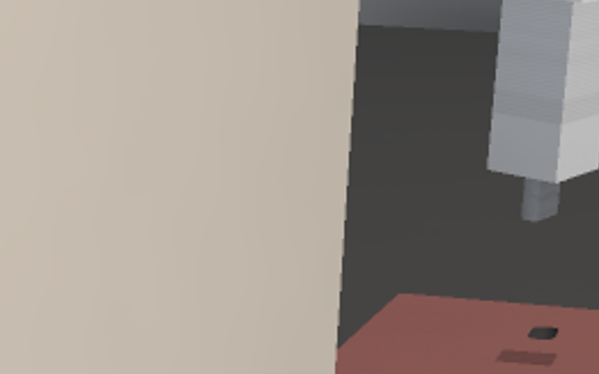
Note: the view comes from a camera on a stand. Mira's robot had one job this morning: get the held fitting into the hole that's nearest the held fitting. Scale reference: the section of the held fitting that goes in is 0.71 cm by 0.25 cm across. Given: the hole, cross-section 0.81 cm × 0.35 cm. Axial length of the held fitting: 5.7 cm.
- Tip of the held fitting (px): x=539, y=215
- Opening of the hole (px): x=543, y=332
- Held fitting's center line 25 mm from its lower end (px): x=558, y=20
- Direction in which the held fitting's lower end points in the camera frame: [-0.11, 0.97, 0.20]
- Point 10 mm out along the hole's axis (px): x=548, y=256
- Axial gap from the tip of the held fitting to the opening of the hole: 15 mm
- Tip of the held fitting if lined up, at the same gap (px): x=551, y=213
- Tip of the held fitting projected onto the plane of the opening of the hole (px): x=531, y=335
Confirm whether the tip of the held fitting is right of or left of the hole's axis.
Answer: Left
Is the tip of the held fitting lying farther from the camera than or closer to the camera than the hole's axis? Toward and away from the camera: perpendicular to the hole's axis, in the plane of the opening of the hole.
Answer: Closer
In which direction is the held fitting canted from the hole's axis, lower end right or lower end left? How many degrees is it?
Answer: Left, 2 deg
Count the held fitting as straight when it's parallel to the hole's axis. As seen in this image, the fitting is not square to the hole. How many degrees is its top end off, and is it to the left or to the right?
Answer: 2 degrees, to the right
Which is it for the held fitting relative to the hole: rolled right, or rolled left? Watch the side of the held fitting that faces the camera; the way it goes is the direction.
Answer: Left
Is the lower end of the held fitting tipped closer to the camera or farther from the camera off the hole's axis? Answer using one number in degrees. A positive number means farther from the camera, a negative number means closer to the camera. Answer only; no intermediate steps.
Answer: 4
